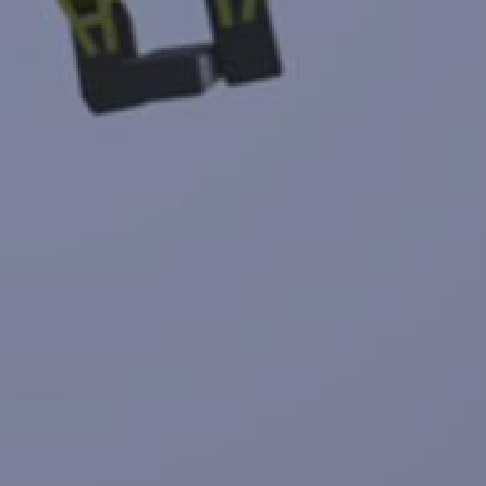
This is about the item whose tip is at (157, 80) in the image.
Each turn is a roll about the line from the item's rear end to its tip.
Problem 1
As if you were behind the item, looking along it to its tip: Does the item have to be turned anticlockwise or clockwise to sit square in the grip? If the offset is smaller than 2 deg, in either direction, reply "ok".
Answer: Clockwise

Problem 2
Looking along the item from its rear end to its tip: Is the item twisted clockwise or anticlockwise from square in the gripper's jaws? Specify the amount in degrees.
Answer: Anticlockwise, 4.8 deg
